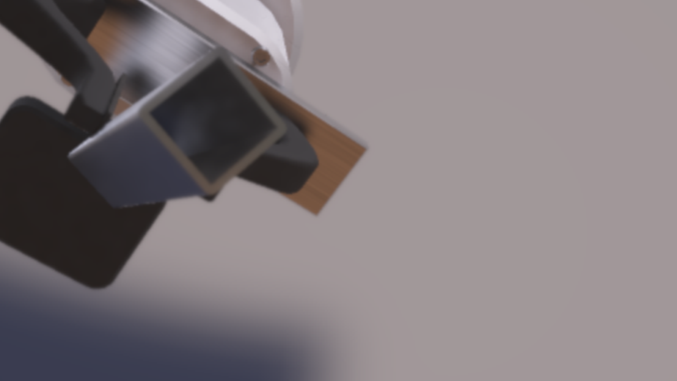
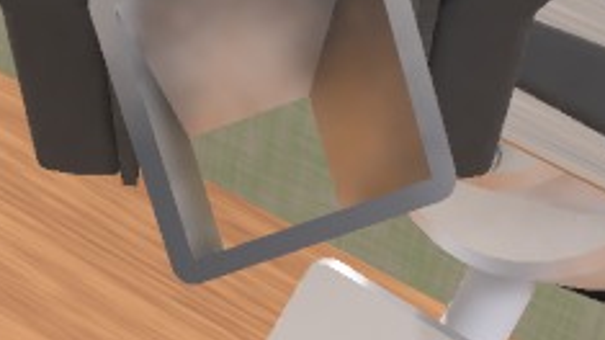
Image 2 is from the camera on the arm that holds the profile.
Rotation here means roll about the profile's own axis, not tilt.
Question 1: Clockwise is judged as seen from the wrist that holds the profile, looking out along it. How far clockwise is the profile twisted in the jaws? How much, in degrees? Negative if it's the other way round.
-19
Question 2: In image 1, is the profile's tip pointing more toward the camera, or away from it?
toward
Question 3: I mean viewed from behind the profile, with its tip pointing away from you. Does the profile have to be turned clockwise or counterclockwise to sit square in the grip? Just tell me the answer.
clockwise
